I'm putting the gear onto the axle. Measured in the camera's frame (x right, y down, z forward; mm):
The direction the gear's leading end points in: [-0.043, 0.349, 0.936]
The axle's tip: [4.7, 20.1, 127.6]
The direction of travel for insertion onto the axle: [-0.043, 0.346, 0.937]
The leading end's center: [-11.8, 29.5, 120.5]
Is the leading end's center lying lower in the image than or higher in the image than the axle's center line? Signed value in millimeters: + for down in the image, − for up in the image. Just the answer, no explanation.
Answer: 11.3

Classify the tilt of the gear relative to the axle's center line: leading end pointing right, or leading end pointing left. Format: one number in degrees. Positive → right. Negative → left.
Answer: 0

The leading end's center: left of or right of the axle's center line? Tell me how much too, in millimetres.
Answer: 16.6 mm left
